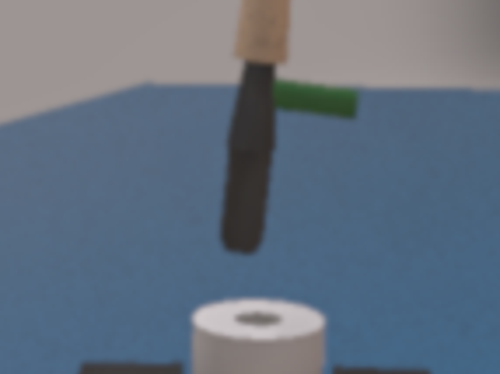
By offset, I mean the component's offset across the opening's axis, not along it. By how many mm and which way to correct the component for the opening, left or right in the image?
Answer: 2.4 mm right
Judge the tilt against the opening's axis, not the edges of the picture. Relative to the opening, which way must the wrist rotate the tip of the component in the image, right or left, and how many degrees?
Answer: Right, 5 degrees
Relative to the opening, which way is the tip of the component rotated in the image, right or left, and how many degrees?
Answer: Left, 5 degrees
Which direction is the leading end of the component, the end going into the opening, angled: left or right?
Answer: left
